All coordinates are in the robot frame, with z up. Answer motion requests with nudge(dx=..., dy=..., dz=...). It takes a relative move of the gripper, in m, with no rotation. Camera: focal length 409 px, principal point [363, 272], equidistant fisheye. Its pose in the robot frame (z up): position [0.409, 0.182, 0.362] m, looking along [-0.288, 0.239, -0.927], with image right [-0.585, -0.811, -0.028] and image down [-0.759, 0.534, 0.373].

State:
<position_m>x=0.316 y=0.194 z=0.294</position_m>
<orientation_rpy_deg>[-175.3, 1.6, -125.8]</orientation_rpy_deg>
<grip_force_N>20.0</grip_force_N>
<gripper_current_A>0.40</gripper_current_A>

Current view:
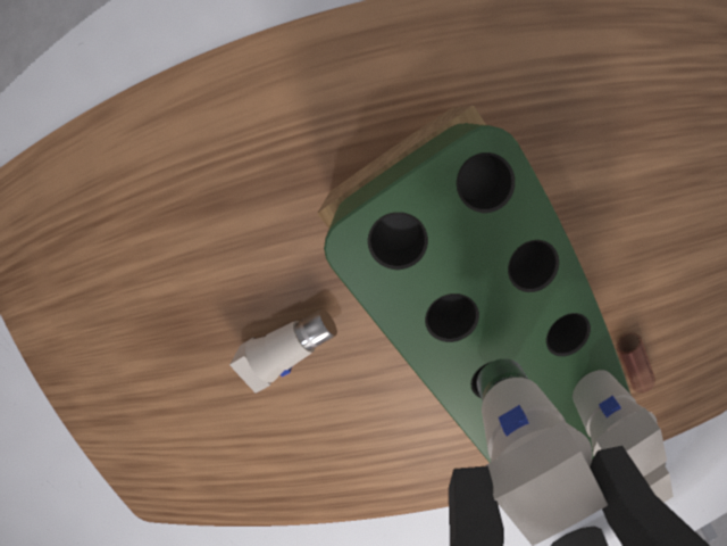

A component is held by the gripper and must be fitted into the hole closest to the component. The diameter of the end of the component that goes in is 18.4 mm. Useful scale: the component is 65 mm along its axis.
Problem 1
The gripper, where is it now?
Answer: x=0.316 y=0.194 z=0.294
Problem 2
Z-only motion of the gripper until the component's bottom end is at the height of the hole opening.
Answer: nudge(dx=0.000, dy=0.000, dz=-0.013)
